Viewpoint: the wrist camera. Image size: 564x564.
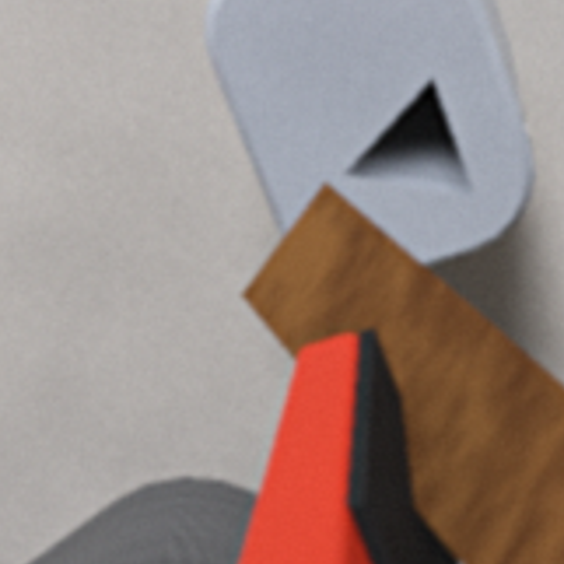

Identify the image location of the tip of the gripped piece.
[313, 257]
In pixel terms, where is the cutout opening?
[417, 150]
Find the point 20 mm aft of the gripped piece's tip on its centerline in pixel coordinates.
[404, 349]
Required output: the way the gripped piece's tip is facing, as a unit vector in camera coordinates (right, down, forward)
[-0.43, -0.26, 0.87]
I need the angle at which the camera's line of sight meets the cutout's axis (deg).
21
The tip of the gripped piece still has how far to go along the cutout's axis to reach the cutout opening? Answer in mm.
18 mm
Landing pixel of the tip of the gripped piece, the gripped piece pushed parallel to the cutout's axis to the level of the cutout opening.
[325, 178]
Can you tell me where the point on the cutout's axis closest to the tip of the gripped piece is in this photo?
[417, 226]
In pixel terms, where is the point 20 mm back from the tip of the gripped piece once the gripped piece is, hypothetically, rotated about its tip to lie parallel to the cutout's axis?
[295, 372]
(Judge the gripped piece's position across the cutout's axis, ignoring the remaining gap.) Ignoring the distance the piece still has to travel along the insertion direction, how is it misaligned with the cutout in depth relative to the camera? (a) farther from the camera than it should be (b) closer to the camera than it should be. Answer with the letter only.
a
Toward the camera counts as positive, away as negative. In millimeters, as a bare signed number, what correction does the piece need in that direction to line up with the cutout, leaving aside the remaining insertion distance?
4
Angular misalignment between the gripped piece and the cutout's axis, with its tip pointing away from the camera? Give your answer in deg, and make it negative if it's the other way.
+5
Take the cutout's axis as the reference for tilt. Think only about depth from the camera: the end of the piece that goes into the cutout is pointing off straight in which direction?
Away from the camera
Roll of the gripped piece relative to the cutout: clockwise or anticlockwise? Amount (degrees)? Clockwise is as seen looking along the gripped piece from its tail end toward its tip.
0°
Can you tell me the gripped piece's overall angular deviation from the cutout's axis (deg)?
24
